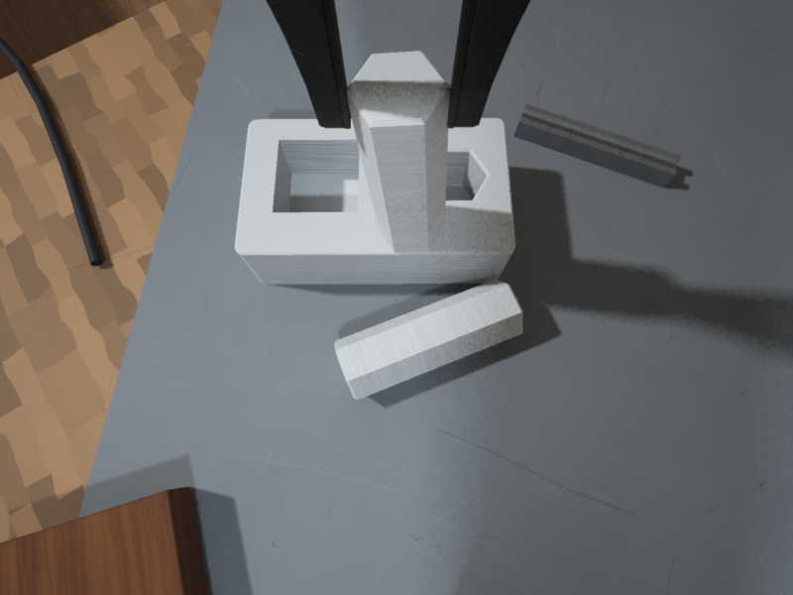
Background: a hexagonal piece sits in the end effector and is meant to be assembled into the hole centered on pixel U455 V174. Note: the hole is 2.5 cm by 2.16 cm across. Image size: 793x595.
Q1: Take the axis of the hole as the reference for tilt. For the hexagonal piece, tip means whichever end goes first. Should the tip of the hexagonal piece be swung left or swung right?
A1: It should be swung left.
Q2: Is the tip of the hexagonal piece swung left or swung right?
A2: It's swung right.
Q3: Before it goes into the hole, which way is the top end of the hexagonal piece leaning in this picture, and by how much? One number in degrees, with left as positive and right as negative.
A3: 4°
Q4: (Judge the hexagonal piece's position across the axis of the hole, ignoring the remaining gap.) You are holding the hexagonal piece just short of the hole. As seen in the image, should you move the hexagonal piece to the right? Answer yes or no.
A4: Yes
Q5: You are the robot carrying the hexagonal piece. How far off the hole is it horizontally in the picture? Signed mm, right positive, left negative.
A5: -13.7 mm
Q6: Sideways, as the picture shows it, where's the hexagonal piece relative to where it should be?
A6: Too far left
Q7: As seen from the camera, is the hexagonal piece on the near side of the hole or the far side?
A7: near
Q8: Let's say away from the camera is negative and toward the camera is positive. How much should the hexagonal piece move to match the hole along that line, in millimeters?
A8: -25.1 mm
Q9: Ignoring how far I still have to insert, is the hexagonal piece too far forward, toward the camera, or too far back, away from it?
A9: It's too far forward.
